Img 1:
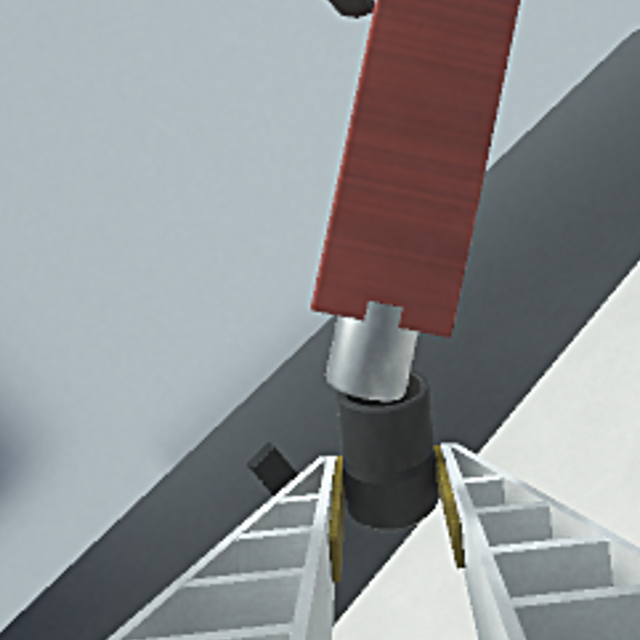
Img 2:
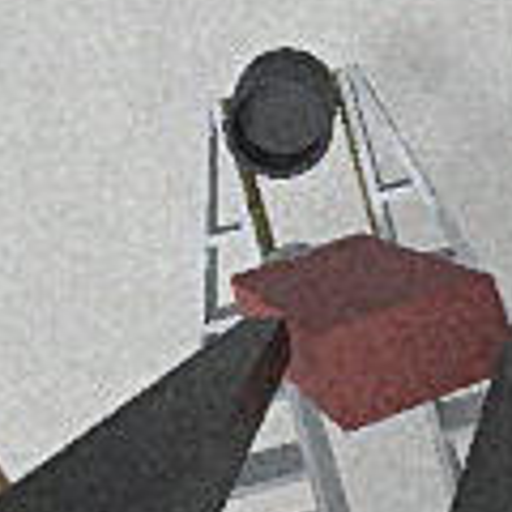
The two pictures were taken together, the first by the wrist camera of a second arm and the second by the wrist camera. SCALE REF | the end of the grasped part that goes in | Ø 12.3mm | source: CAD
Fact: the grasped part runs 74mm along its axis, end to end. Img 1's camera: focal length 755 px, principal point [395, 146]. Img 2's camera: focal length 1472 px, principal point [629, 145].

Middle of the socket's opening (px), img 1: [383, 386]
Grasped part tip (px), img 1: [364, 386]
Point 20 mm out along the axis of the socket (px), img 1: [374, 279]
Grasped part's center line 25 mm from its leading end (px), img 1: [399, 222]
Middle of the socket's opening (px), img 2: [278, 127]
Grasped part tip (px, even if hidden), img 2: [295, 281]
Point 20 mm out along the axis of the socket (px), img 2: [267, 161]
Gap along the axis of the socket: 10.8 mm
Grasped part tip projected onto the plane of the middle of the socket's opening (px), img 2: [300, 258]
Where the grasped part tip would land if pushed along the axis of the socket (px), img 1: [370, 453]
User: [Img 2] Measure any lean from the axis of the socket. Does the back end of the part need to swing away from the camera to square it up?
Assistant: Yes
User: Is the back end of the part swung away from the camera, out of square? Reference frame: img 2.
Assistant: No
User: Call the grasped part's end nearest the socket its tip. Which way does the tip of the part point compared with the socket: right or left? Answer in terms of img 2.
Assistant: Left
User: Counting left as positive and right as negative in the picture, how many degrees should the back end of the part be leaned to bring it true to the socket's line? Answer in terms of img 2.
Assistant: 10°
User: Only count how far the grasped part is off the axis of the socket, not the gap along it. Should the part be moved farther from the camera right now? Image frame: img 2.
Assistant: No
